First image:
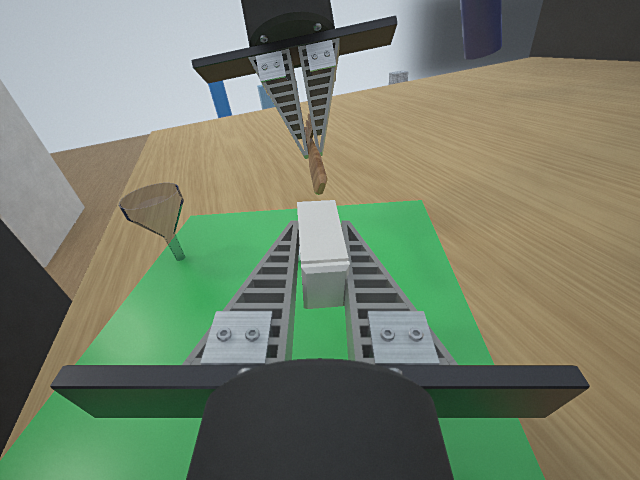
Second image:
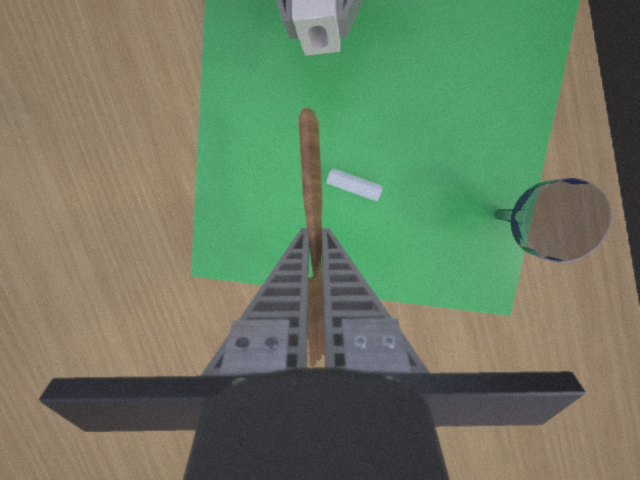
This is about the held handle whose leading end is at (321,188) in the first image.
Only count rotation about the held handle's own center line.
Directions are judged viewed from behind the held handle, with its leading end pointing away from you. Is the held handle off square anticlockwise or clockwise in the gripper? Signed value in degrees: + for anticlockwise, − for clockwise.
+28

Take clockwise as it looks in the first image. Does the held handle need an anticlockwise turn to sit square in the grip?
Yes
